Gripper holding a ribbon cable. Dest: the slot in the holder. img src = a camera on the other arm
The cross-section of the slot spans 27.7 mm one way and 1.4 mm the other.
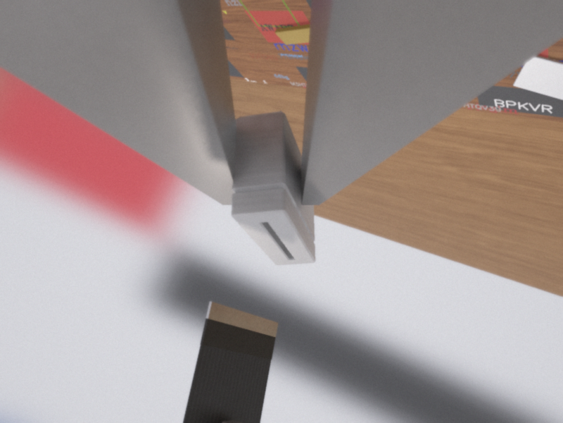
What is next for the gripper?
Swing the ribbon cable's back end 10° to the right and 4° toward the viewer, pivoting on its leading end. Turn it 22° clockwise, as seen from its back end. Shift the ribbon cable 8 mm to the right and 19 mm toward the viewer. Then slide it straight in.
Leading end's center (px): [246, 312]
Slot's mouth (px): [279, 243]
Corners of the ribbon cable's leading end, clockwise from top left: [210, 301], [213, 301], [277, 322], [275, 322]
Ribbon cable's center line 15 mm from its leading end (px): [234, 373]
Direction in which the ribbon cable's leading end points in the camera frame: [0.17, -0.93, 0.32]
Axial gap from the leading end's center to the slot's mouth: 13 mm
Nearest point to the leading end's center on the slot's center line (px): [279, 298]
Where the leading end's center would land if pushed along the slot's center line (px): [248, 264]
